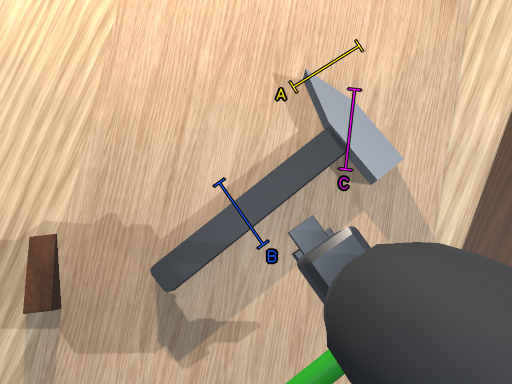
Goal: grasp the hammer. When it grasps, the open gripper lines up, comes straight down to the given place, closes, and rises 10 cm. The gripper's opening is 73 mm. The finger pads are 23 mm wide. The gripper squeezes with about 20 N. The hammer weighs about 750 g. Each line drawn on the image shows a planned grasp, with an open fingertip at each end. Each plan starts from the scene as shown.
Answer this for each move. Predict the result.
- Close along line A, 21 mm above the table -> It swings in the fingers, since they grip too far from its center of mass.
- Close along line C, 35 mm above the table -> The fingers miss it, and close on air.
